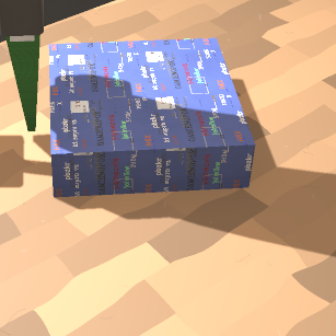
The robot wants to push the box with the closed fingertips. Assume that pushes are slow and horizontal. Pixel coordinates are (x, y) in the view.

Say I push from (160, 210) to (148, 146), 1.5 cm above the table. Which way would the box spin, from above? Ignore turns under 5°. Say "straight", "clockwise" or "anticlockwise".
straight
